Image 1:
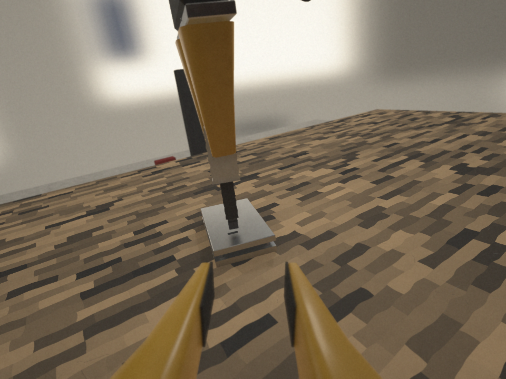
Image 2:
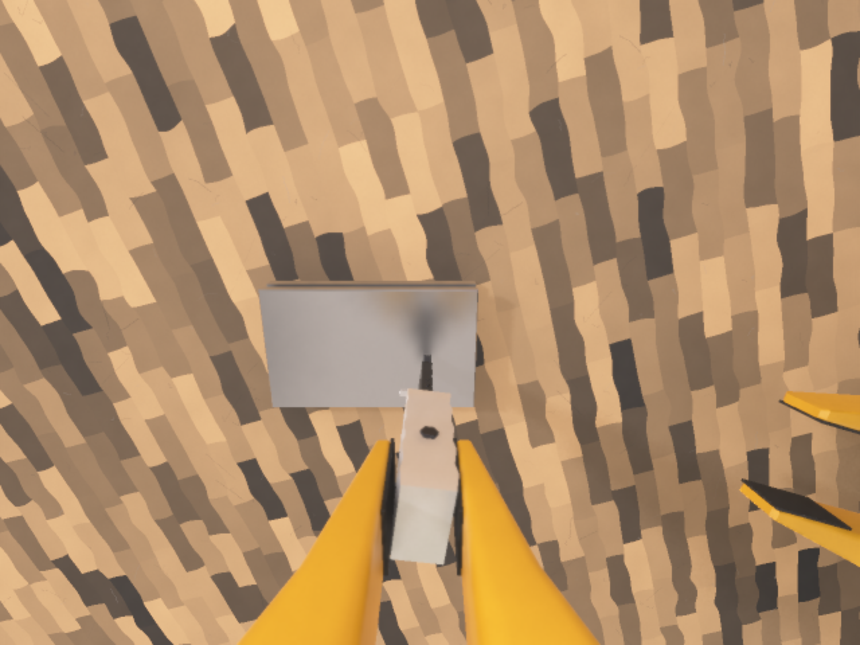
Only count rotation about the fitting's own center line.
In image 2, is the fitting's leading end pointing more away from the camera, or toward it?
Away
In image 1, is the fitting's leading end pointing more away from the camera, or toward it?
Away
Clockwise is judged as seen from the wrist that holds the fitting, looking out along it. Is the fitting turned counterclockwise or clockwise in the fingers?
Clockwise
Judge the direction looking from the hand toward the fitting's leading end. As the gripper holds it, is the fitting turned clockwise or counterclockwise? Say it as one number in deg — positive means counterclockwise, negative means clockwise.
-8
